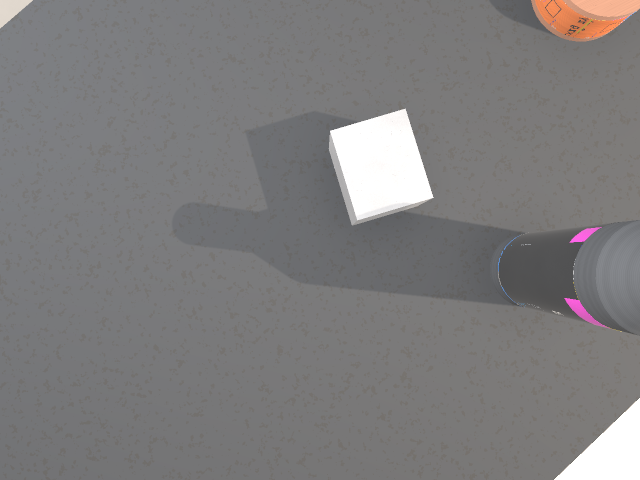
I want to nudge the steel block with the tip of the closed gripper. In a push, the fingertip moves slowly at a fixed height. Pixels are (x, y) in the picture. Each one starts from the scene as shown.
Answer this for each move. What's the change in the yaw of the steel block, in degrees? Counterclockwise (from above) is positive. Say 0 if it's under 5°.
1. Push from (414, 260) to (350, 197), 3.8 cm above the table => -27
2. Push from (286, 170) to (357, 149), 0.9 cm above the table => -30
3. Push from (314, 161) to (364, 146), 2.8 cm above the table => -29
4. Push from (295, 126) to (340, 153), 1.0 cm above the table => 0
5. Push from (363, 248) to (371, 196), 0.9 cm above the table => 0
